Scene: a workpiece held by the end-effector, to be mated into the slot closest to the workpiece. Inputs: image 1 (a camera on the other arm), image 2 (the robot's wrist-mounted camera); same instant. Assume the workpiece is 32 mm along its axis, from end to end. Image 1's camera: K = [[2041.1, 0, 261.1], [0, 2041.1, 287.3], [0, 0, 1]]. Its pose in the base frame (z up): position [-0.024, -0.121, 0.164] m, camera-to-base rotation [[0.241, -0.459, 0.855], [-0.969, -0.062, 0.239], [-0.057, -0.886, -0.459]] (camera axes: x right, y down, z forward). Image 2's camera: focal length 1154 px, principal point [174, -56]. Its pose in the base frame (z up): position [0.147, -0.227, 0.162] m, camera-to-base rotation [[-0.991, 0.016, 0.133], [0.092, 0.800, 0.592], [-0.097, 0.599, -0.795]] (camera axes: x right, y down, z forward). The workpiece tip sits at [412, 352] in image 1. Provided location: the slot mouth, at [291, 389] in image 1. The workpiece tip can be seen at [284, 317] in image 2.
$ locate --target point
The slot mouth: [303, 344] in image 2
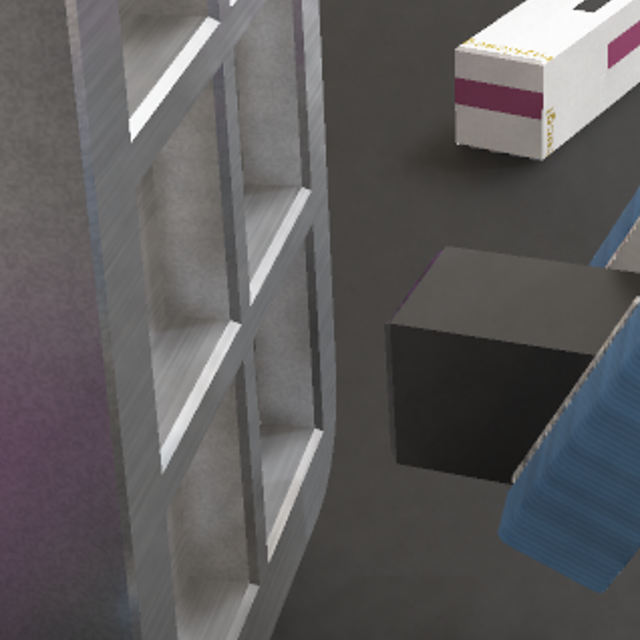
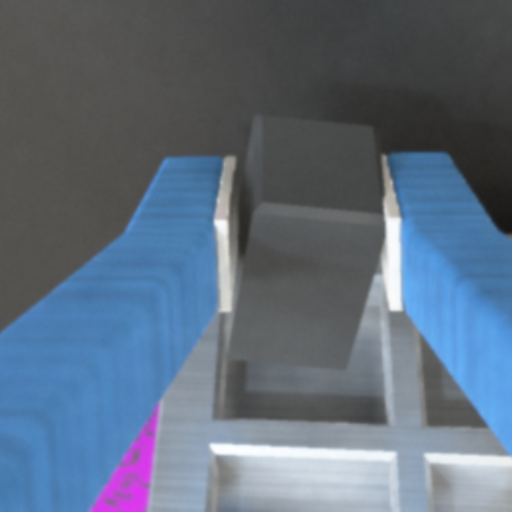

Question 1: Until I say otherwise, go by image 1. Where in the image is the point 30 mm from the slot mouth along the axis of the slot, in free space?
[584, 411]

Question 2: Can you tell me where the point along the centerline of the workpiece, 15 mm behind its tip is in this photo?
[555, 375]

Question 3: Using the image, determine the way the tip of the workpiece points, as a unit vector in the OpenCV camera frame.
[-0.91, -0.14, 0.38]

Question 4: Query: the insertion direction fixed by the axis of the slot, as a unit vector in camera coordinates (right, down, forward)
[-0.97, -0.06, 0.24]

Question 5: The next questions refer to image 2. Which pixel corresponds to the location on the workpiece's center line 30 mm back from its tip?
[317, 175]

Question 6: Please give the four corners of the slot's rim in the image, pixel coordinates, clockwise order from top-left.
[227, 275], [381, 279], [388, 421], [217, 415]

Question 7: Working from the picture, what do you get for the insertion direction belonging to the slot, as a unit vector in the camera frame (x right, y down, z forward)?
[0.09, 0.80, 0.59]

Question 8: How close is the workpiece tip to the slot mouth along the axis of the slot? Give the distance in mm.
12 mm

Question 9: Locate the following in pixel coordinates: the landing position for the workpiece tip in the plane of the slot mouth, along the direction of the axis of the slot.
[287, 367]

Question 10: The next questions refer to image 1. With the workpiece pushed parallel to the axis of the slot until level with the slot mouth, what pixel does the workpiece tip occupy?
[294, 343]

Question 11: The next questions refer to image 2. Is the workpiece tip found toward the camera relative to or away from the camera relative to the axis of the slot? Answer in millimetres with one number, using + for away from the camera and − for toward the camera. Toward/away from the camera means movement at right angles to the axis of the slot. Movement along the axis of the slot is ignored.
-4

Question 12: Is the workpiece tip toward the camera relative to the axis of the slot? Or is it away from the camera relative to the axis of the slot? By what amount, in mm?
Toward, 4 mm

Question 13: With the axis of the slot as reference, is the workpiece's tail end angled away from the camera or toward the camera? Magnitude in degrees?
Toward, 1 degree

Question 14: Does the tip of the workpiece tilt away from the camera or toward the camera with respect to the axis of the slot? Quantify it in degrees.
Away, 1 degree

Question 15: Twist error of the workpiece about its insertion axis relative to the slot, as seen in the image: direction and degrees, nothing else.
counterclockwise 2°

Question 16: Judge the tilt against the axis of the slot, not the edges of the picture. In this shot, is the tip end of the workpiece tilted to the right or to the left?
It's tilted to the left.

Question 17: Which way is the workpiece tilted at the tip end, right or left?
Left
